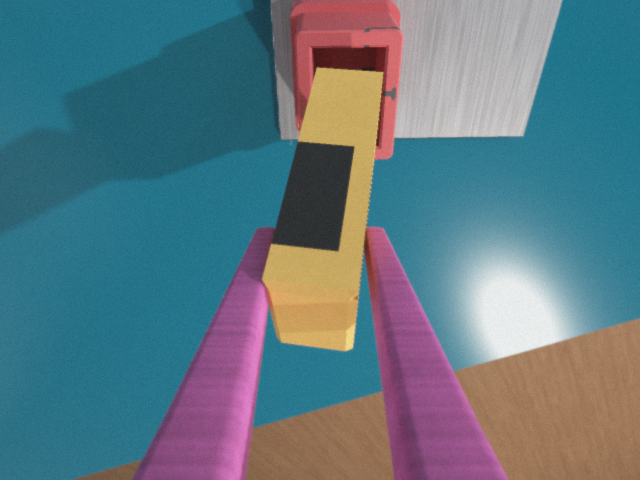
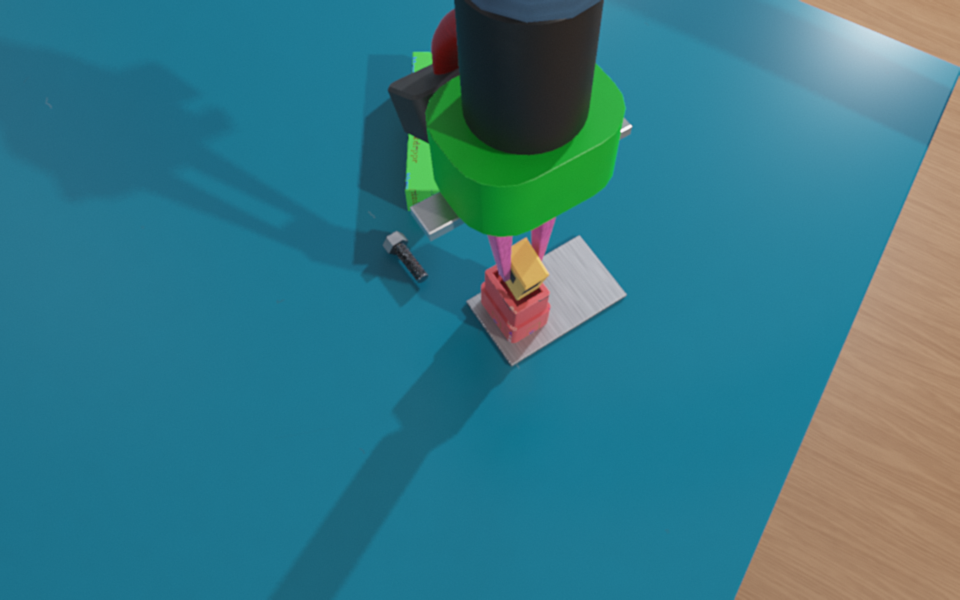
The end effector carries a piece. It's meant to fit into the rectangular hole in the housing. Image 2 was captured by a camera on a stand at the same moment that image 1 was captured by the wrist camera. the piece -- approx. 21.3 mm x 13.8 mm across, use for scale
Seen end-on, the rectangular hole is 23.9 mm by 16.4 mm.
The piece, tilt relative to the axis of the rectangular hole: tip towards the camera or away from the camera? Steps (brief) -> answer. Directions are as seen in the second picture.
If it were straight, the piece would be seen about 27° from end-on
It's seen about 9° from end-on
Its back end leans 27 - 9 = 18° towards the camera, so its tip points away from the camera
=> Away

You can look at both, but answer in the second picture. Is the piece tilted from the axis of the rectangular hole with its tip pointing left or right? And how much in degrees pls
Left, 4°
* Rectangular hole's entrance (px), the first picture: (347, 101)
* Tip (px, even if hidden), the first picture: (348, 108)
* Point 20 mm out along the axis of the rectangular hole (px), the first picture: (352, 138)
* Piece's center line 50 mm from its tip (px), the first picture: (314, 305)
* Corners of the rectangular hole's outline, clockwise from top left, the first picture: (311, 48), (386, 47), (379, 147), (314, 148)
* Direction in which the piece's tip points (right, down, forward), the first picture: [0.15, -0.81, 0.57]
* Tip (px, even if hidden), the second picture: (517, 277)
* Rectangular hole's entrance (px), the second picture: (517, 282)
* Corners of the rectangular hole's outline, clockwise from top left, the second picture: (492, 273), (517, 258), (541, 291), (517, 306)
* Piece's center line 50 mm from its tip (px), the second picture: (525, 264)
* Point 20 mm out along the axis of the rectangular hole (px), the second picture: (519, 265)
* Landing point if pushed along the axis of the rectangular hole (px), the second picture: (516, 281)
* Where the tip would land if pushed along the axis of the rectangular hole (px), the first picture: (347, 99)

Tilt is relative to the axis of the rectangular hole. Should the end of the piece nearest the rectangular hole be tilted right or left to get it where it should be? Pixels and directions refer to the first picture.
left
